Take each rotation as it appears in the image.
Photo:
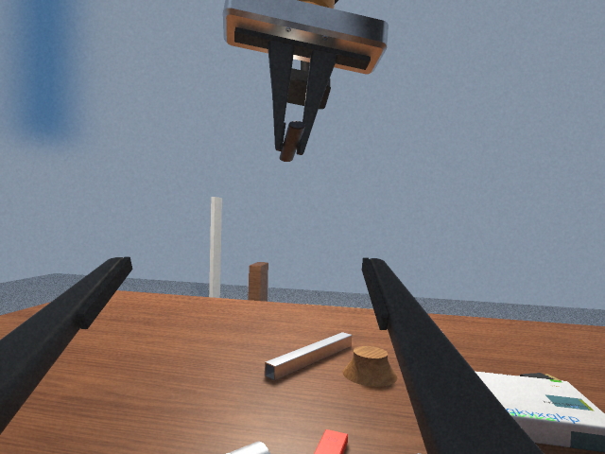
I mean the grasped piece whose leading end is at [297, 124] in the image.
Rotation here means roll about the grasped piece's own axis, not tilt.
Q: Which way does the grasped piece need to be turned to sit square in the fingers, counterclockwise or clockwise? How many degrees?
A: Clockwise, 7 deg
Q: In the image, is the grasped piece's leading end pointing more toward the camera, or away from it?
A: Toward
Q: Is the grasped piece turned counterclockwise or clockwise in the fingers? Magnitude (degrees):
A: Counterclockwise, 7 deg
